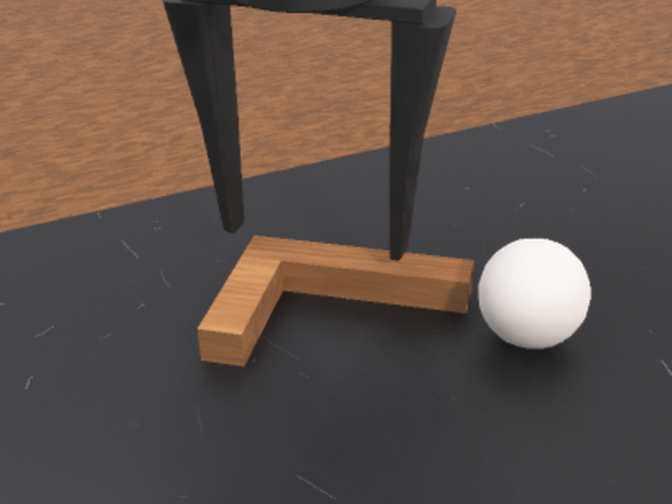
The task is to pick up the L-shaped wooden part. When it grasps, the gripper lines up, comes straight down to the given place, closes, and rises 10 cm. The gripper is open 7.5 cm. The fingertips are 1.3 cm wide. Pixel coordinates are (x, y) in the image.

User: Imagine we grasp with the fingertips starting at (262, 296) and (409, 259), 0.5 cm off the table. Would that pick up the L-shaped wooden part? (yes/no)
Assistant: no
